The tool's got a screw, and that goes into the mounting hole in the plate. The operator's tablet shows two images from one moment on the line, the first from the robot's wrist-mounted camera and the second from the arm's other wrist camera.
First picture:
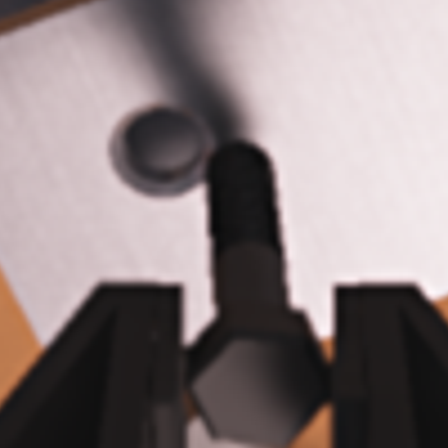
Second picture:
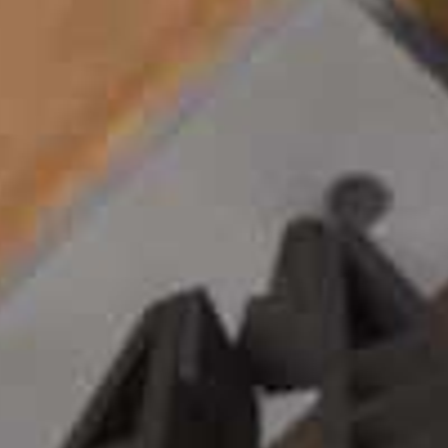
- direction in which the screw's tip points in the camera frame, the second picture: [0.05, -0.38, 0.93]
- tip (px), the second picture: (307, 240)
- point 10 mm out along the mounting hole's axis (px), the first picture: (157, 207)
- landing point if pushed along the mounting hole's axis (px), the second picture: (308, 228)
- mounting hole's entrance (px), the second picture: (358, 207)
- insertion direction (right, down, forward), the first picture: [-0.04, -0.51, 0.86]
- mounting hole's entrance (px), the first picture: (162, 151)
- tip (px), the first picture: (239, 170)

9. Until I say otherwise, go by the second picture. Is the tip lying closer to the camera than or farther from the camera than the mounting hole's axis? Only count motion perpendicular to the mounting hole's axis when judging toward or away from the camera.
farther

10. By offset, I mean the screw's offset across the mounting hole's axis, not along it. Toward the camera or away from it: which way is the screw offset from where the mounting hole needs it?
Away

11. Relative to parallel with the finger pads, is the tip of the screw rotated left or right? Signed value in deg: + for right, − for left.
3

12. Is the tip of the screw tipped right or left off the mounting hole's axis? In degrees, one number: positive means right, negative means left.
4

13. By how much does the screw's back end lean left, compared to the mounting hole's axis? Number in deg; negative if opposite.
4
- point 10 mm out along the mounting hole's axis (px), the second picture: (359, 238)
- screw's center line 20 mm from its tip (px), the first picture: (251, 301)
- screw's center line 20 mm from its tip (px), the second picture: (292, 306)
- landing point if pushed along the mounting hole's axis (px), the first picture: (239, 150)

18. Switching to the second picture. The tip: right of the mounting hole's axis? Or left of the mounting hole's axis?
left

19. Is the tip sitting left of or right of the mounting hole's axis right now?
left
